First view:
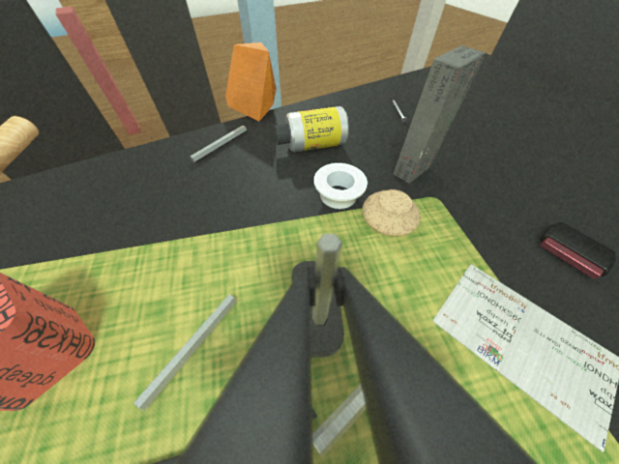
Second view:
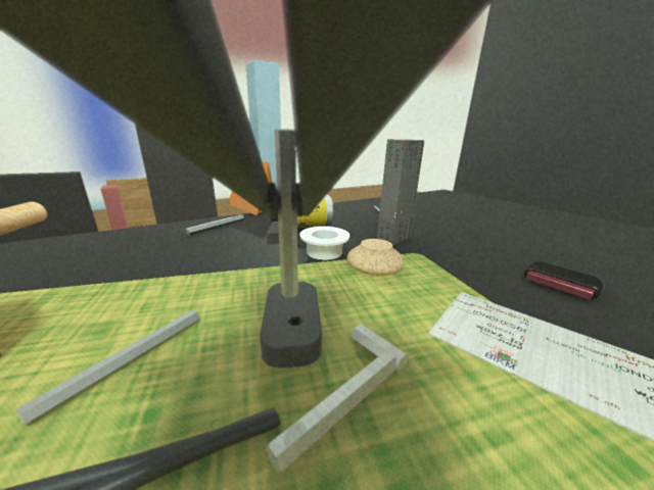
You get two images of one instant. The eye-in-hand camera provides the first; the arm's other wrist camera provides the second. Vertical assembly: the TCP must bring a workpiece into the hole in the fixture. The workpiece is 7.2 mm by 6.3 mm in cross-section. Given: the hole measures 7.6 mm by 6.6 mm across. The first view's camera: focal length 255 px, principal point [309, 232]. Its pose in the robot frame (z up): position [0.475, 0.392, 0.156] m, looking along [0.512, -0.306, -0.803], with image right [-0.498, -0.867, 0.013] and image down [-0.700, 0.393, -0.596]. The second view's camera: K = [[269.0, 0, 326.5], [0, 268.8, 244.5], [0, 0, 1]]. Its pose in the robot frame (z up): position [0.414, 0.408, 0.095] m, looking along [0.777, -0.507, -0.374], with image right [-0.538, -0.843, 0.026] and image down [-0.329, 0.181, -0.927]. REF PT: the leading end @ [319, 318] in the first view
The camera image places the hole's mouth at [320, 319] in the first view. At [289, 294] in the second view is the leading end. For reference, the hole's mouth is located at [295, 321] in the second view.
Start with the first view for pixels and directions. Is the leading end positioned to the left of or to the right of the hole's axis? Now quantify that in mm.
Left, 1 mm
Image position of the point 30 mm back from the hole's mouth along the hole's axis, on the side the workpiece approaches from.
[324, 298]
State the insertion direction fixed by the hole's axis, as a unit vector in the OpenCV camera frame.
[-0.01, 0.60, 0.80]
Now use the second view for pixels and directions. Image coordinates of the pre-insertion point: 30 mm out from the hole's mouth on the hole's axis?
[294, 264]
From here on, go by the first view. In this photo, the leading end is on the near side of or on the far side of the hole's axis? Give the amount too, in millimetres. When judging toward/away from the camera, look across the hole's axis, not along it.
Near side, 6 mm
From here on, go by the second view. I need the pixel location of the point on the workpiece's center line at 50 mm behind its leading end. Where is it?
[286, 176]
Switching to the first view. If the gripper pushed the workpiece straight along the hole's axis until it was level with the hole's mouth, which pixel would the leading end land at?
[318, 329]
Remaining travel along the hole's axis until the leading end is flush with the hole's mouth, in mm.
18 mm
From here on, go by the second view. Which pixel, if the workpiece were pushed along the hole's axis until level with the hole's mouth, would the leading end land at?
[290, 328]
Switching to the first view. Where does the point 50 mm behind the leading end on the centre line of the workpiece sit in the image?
[326, 269]
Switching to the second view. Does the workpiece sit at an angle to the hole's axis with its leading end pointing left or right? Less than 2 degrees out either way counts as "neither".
neither
